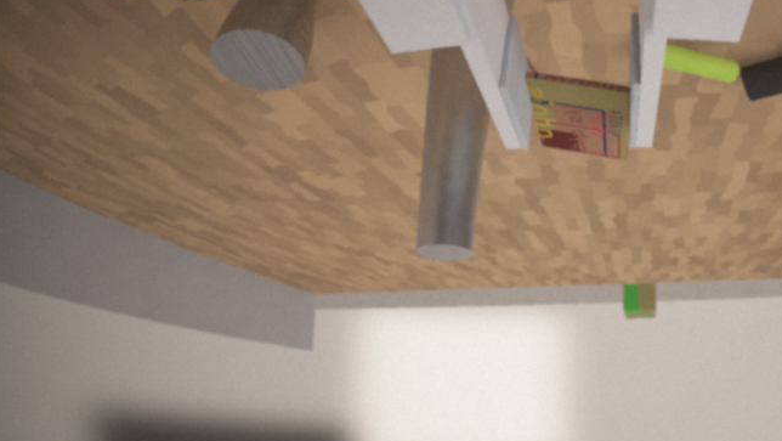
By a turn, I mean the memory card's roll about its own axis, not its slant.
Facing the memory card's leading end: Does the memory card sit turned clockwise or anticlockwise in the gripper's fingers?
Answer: Anticlockwise

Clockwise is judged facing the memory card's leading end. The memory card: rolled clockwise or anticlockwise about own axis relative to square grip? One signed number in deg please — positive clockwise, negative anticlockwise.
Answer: -12

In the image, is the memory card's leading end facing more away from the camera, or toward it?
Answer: Away

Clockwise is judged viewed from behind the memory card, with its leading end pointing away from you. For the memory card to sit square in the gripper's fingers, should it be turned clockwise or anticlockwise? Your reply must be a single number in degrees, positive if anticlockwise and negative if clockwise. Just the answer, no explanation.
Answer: 12

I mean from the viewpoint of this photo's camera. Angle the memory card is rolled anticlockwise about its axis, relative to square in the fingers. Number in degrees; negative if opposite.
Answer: -12
